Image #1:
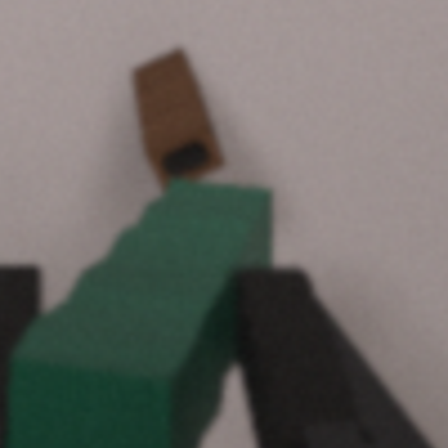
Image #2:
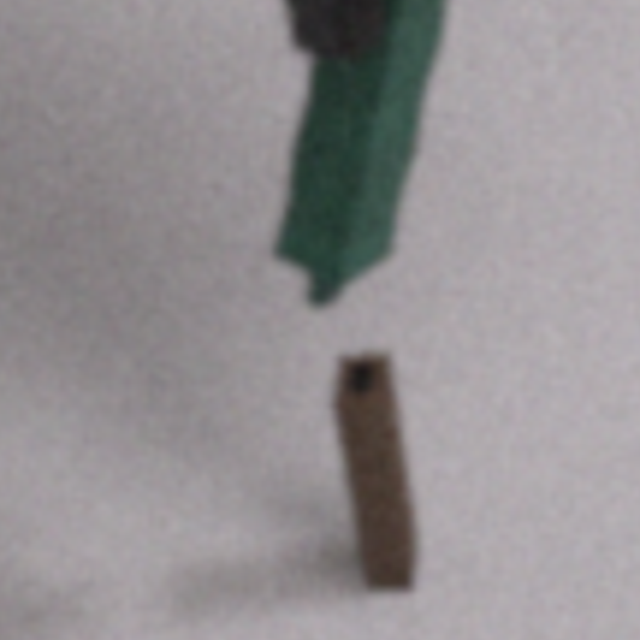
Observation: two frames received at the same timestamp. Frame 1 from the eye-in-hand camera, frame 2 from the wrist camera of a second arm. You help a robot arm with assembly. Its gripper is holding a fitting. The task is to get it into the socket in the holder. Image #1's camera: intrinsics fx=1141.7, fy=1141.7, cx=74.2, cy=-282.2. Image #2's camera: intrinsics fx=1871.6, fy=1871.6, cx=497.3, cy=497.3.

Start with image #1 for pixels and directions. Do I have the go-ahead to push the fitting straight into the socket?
No. Tilt the fitting's back end 12° right and 16° away from the camera, pivoting on its tip. Twist it 26° counterclockwise, as seen from its back end. Shift the fitting 3.0 mm left and 1.5 mm toward the camera. Then guide it straight in.
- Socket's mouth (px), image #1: [185, 159]
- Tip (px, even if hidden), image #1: [227, 215]
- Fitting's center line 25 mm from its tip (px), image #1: [189, 277]
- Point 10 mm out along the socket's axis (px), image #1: [194, 194]
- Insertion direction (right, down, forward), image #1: [0.00, -0.01, 1.00]
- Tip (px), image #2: [324, 298]
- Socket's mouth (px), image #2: [361, 378]
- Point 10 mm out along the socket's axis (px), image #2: [349, 309]
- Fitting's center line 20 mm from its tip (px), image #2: [359, 131]
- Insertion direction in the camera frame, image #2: [0.08, 0.71, 0.70]
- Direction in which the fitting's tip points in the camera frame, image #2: [-0.23, 0.79, 0.57]
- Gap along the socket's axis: 13.9 mm
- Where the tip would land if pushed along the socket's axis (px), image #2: [341, 394]
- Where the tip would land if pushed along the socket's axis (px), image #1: [212, 164]
